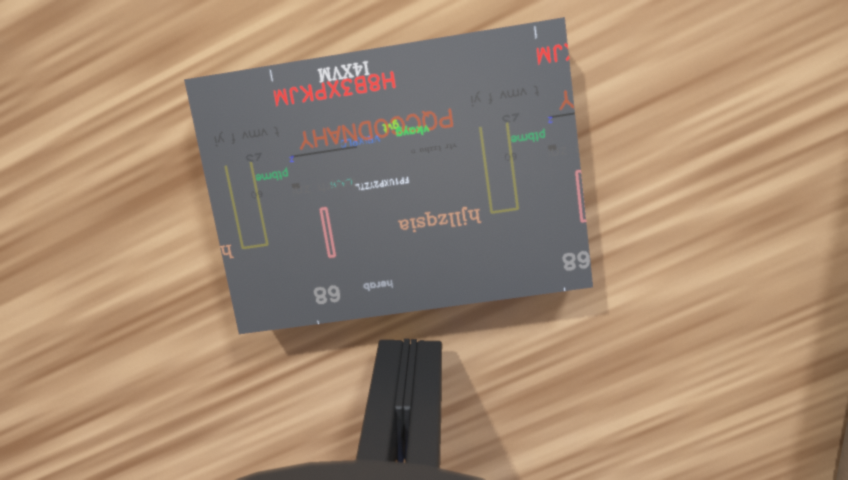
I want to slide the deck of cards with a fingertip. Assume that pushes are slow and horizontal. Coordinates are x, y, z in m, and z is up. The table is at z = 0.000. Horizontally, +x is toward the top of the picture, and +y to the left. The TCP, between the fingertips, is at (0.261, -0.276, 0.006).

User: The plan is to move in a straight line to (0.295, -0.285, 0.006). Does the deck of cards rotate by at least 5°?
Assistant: Yes

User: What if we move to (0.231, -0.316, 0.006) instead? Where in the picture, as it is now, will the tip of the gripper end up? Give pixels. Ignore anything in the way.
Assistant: (555, 468)

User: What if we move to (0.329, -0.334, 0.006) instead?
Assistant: (644, 104)
